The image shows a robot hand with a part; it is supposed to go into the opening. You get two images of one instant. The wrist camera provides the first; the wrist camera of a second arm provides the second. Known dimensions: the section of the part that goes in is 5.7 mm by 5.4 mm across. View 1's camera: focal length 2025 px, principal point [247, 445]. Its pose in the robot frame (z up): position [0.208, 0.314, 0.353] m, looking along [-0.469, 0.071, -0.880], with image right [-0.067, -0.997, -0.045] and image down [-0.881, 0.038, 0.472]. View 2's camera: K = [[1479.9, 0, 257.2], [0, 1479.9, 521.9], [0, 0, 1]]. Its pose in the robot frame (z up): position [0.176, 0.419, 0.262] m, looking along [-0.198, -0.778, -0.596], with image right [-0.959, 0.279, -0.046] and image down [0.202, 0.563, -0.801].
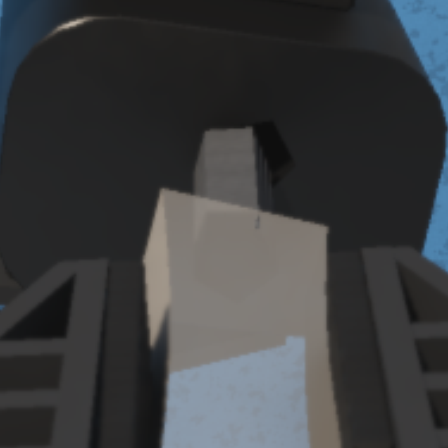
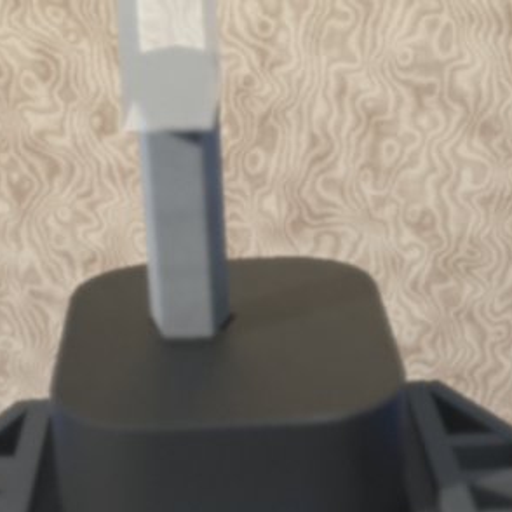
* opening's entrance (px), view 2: [192, 322]
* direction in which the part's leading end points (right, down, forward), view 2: [0.04, 0.84, 0.54]
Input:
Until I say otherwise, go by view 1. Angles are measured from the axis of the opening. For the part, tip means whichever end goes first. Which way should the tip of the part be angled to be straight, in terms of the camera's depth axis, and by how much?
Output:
Toward the camera, 2°
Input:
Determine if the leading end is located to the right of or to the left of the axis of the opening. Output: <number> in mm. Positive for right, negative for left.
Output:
-1.4
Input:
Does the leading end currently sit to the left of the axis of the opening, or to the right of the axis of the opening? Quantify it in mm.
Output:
1.4 mm left
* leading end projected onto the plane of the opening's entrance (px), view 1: [230, 155]
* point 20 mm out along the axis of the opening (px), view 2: [175, 42]
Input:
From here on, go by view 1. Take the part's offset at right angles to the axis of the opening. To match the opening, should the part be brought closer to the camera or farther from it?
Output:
Farther
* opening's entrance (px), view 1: [250, 160]
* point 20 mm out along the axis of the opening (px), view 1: [280, 274]
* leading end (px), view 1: [230, 158]
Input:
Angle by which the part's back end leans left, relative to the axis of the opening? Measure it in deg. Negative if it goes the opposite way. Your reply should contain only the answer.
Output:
+4
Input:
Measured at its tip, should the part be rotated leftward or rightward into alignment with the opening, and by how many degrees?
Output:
Leftward, 4°
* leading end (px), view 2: [190, 322]
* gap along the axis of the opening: 0.5 mm
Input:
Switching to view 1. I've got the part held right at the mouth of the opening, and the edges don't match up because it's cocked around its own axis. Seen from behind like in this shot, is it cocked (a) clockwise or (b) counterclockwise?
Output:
a
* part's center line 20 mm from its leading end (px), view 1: [235, 268]
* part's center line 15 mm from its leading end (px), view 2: [176, 119]
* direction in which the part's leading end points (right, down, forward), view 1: [-0.02, -0.49, 0.87]
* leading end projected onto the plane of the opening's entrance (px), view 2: [190, 329]
